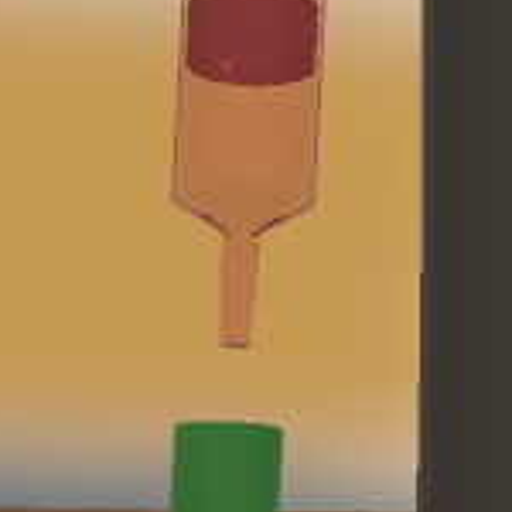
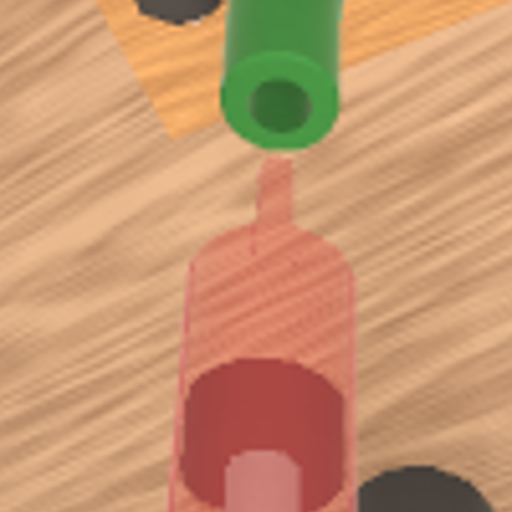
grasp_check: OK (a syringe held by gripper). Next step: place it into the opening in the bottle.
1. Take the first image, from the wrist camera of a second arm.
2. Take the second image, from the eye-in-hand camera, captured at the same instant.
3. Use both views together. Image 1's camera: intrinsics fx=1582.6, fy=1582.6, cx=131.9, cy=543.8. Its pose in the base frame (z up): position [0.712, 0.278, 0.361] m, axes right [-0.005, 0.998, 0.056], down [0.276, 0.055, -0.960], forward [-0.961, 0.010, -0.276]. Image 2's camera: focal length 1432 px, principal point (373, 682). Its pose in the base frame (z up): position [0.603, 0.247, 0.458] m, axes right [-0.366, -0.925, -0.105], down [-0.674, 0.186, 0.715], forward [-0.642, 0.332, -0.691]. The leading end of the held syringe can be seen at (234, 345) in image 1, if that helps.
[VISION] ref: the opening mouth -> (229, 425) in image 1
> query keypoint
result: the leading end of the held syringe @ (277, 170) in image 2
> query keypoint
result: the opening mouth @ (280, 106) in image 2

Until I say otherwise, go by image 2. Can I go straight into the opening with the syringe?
Yes. It's lined up and straight, so slide it straight in.
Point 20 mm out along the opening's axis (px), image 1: (240, 225)
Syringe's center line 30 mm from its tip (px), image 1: (251, 46)
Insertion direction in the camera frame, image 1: [-0.05, 1.00, 0.00]
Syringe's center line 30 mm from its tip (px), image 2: (265, 433)
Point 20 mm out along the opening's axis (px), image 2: (272, 264)
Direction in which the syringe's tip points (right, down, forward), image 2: [0.00, -0.87, 0.49]
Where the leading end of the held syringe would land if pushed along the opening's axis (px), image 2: (280, 109)
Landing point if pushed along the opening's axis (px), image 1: (230, 425)
